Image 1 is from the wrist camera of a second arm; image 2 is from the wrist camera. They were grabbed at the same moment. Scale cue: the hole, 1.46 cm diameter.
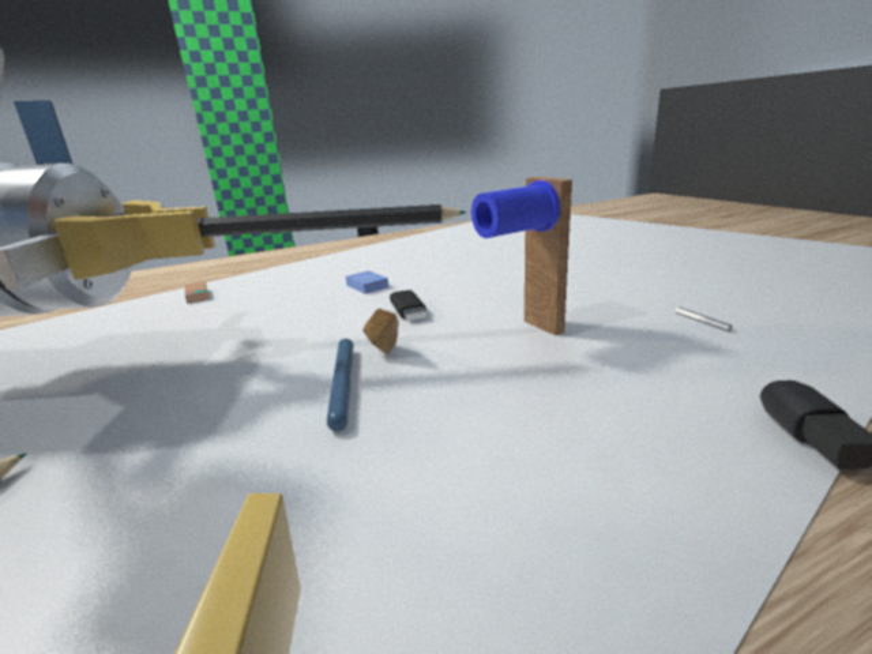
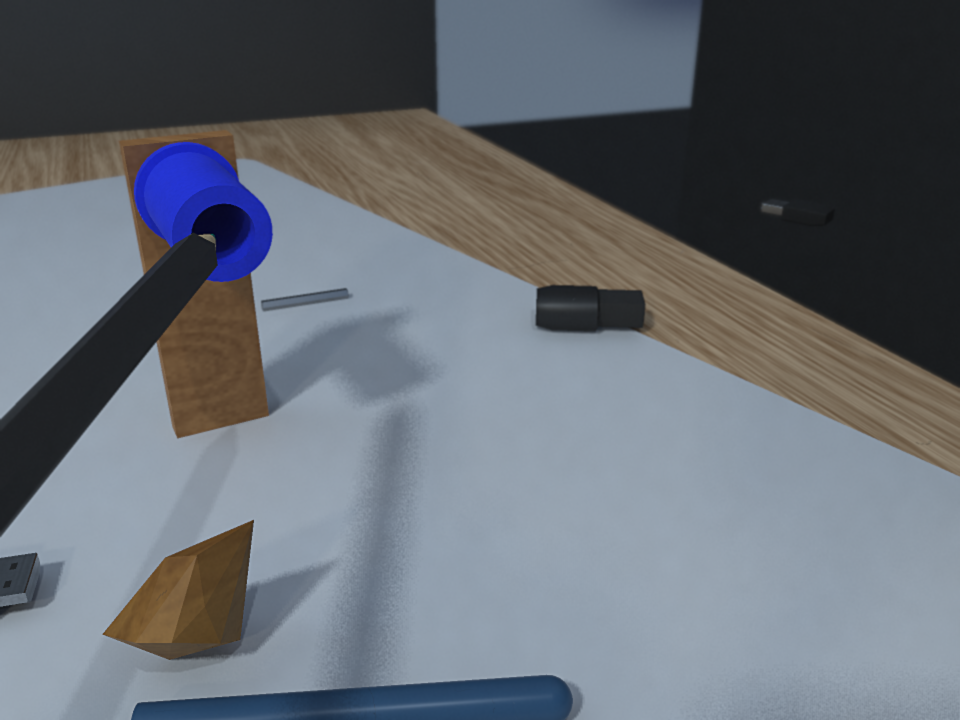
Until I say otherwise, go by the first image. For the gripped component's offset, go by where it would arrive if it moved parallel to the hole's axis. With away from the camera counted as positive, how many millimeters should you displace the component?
-3.4 mm
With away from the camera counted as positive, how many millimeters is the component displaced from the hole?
3.4 mm
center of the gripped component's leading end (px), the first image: (465, 212)
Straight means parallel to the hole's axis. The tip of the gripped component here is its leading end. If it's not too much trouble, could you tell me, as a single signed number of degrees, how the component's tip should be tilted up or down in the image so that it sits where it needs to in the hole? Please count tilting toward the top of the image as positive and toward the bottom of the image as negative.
+6°
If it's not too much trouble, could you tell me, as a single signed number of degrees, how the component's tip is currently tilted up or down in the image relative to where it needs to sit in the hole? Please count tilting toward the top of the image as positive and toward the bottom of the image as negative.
-6°
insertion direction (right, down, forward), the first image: [0.86, -0.25, 0.45]
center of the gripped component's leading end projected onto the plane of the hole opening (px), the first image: (479, 209)
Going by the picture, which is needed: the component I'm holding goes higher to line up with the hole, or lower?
lower
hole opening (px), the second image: (223, 234)
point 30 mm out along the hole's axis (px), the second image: (259, 275)
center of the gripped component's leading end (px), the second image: (212, 236)
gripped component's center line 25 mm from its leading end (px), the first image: (416, 215)
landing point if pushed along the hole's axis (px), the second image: (204, 225)
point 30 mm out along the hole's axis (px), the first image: (433, 225)
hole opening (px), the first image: (483, 216)
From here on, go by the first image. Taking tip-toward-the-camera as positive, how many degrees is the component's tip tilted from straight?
28 degrees
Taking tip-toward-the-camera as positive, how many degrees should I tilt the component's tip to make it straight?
-28 degrees
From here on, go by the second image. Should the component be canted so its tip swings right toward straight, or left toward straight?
Left
